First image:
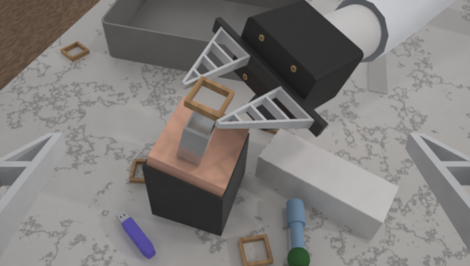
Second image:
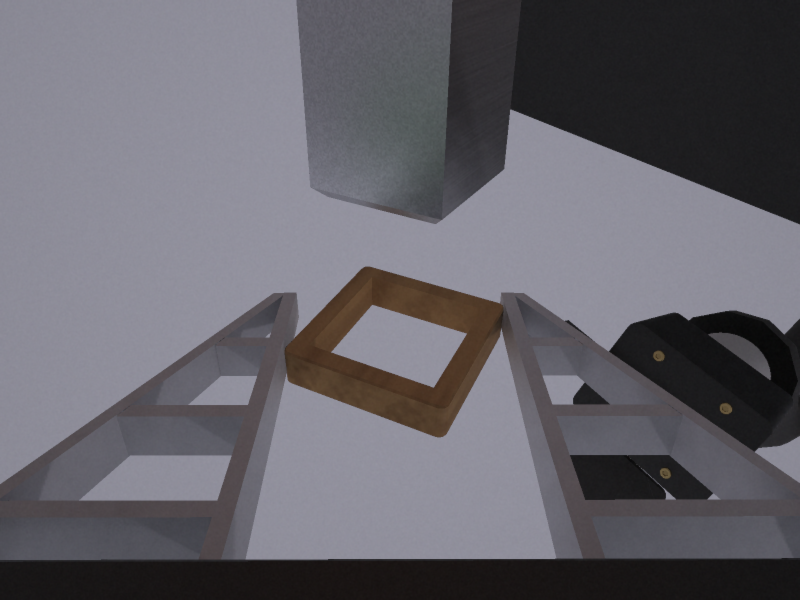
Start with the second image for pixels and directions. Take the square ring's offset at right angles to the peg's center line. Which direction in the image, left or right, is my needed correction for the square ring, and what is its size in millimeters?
Right, 1.3 mm
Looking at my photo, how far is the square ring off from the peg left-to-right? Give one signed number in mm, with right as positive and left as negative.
-1.3 mm
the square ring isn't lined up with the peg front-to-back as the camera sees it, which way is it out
forward, toward the camera
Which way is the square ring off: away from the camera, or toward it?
toward
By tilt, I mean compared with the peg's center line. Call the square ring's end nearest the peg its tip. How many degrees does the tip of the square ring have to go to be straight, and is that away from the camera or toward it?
4°, away from the camera
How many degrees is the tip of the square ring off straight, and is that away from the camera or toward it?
4°, toward the camera
